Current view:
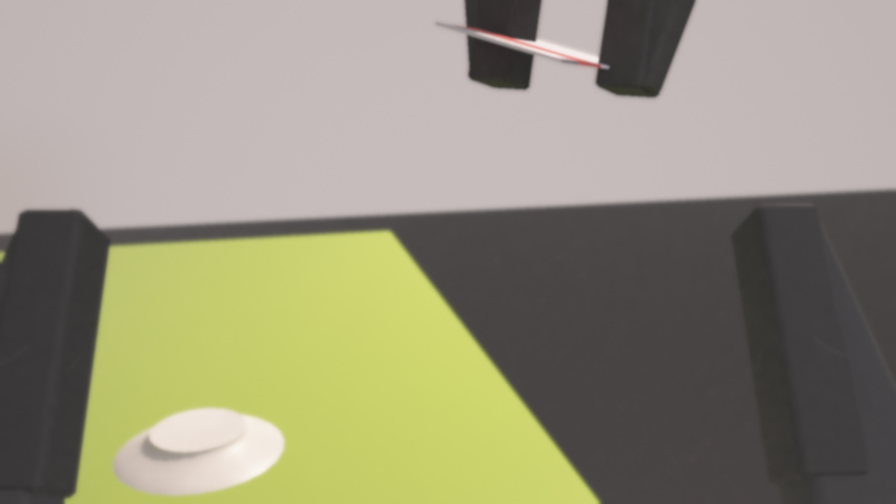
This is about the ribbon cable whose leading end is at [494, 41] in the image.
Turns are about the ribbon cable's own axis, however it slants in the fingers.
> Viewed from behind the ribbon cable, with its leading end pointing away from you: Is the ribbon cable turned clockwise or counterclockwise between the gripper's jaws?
counterclockwise

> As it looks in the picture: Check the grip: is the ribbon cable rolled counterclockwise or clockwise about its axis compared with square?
clockwise

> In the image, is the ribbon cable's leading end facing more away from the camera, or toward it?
toward
